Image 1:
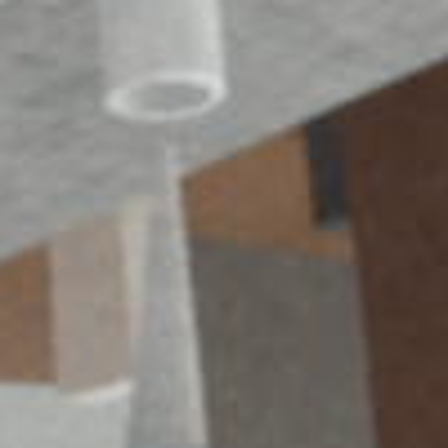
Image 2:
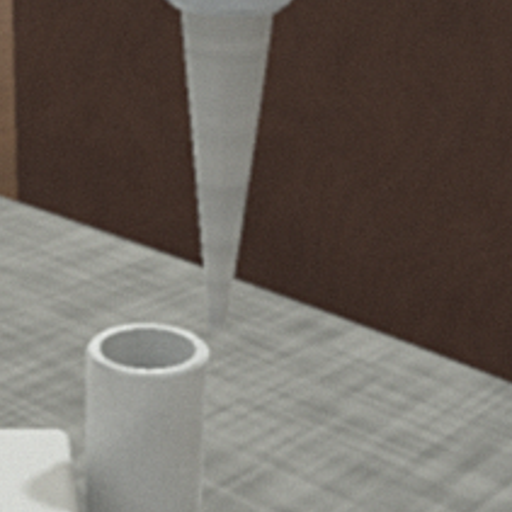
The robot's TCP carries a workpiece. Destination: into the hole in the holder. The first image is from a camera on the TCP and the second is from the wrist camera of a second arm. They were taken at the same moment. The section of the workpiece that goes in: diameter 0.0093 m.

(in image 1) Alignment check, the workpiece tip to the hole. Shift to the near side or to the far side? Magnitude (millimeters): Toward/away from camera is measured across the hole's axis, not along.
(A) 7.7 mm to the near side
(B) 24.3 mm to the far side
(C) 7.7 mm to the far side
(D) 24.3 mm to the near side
A
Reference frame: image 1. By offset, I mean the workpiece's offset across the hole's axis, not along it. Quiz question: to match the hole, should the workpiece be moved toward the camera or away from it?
Toward it
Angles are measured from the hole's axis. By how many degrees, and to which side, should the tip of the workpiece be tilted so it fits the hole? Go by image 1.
4° to the left
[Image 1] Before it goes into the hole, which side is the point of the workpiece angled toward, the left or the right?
It's angled toward the right.
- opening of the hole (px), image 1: (165, 98)
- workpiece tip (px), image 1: (165, 147)
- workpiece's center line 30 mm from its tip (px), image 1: (165, 396)
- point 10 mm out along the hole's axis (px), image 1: (171, 180)
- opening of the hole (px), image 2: (147, 347)
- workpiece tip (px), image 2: (216, 326)
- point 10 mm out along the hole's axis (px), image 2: (149, 265)
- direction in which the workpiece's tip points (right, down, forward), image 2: [0.04, 0.84, 0.54]
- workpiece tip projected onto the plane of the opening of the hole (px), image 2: (215, 352)
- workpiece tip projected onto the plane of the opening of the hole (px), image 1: (163, 122)
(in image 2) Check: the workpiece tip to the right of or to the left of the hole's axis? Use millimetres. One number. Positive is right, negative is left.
7.6
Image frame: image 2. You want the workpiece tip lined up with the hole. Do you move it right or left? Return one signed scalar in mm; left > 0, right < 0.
7.6
